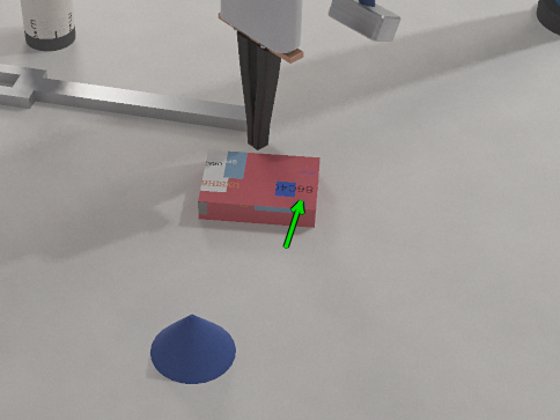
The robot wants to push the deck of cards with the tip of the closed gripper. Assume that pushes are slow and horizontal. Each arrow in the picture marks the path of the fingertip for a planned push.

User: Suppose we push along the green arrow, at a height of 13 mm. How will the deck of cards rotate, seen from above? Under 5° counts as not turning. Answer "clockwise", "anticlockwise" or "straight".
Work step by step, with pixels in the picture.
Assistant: The push goes from [286, 246] to [300, 202].
In the picture, it goes mostly up.
The center of mass is at [260, 187].
The push's line passes right of the center of mass.
Pushing up, right of the center of mass, turns it counterclockwise.
Answer: anticlockwise
